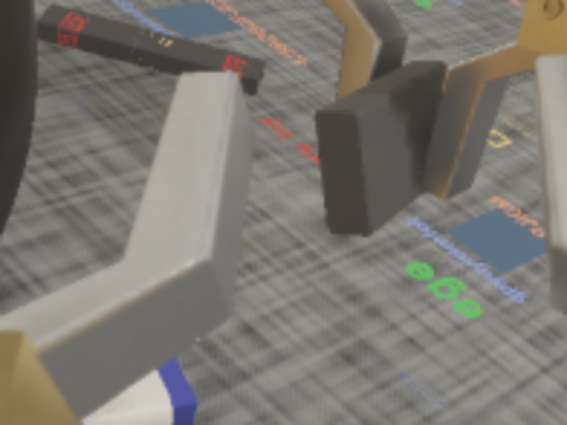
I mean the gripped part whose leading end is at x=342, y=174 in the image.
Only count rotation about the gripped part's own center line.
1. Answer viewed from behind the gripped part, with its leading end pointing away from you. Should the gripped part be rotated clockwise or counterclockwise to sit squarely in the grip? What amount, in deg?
counterclockwise, 18 degrees

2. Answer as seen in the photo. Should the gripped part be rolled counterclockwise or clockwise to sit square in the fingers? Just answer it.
clockwise
